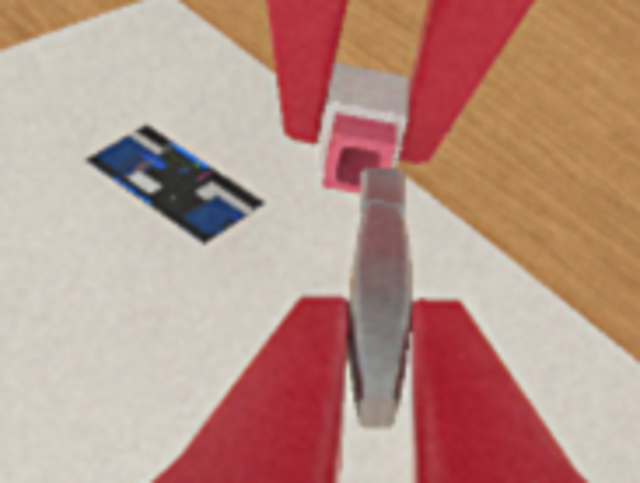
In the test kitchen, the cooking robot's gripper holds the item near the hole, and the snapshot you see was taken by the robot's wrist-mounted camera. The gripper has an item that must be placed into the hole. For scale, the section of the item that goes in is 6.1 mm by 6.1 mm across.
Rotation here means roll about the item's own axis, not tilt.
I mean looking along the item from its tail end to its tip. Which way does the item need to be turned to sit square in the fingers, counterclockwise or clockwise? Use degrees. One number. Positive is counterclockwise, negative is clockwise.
2.5
